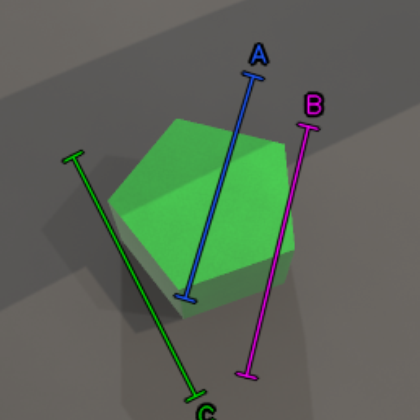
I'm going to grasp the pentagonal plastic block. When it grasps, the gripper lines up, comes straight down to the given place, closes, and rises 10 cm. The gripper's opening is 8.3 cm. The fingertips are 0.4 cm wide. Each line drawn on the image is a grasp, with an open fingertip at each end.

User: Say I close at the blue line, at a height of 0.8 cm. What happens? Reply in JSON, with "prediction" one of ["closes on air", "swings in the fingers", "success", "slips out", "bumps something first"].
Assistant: {"prediction": "bumps something first"}
